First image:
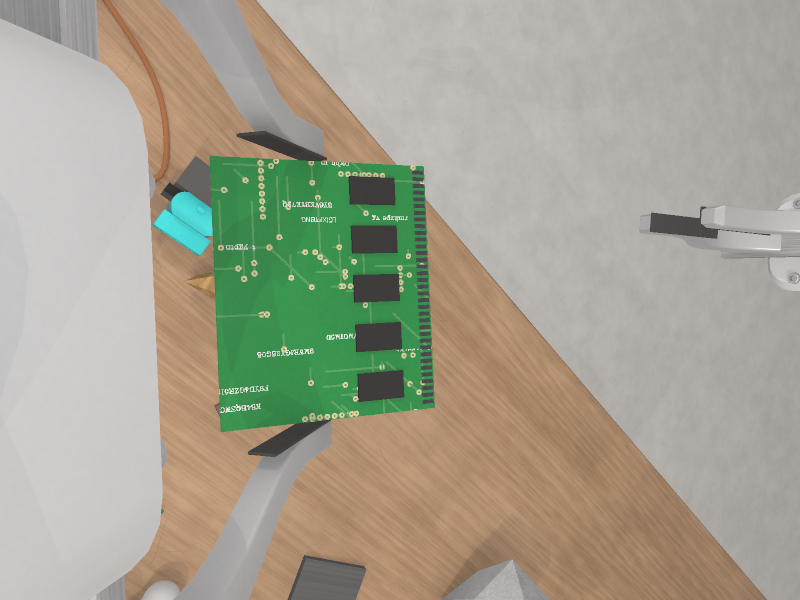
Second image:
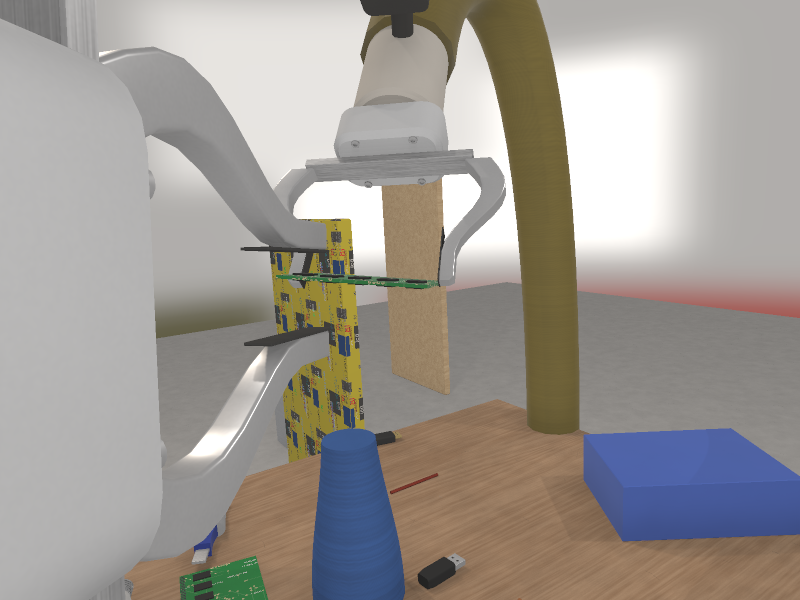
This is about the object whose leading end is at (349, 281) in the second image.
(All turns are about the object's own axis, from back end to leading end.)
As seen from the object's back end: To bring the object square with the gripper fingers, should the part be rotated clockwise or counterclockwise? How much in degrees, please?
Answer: 5° clockwise

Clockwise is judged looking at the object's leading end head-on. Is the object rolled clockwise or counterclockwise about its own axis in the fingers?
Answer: Clockwise

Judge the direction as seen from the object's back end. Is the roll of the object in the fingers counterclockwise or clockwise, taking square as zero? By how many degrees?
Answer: 5° counterclockwise

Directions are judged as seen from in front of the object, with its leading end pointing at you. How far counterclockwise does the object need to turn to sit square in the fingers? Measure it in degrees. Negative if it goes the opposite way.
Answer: 5
